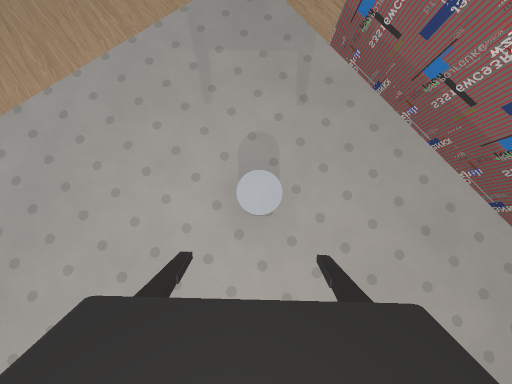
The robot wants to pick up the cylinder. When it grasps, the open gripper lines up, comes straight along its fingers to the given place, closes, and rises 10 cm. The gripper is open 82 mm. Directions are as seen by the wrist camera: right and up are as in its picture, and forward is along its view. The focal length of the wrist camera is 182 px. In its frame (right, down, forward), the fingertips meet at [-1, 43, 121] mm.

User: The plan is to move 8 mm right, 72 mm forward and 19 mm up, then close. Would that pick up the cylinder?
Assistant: No

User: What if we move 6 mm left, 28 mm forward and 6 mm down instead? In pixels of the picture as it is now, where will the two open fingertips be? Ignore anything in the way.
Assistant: [197, 250] and [297, 253]

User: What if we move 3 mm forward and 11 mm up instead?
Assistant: [194, 236] and [314, 239]

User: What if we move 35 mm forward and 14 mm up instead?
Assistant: [207, 224] and [302, 226]

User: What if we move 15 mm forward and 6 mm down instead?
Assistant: [199, 255] and [309, 258]
